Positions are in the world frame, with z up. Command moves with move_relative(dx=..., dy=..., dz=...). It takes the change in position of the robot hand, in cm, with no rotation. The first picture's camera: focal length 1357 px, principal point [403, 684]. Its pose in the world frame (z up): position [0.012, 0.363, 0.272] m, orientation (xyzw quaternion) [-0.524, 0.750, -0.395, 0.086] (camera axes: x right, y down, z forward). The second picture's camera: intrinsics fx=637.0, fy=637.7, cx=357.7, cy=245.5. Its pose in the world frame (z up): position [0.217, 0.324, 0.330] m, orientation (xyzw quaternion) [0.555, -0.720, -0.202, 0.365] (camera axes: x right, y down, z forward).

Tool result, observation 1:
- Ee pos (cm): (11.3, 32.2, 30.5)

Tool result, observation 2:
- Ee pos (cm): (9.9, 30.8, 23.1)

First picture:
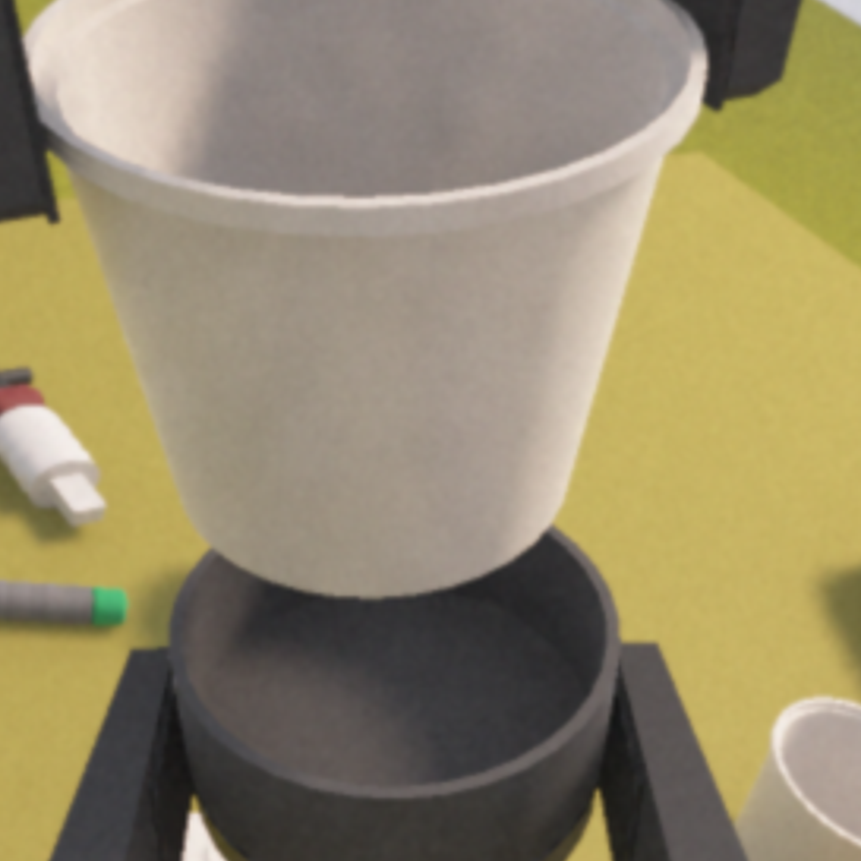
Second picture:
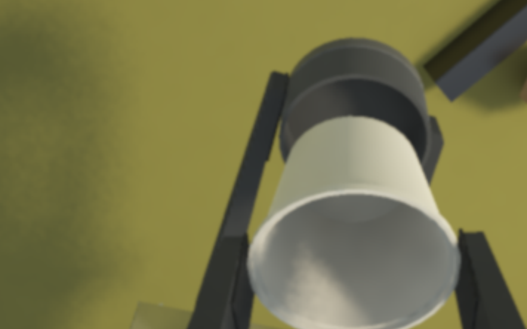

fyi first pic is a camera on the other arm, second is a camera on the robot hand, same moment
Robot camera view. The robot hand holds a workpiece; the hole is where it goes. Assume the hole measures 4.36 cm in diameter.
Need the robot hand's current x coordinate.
9.9
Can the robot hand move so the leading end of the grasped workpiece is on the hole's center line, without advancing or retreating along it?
move_relative(dx=-0.3, dy=-0.1, dz=0.0)
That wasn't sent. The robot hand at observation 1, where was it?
(11.3, 32.2, 30.5)
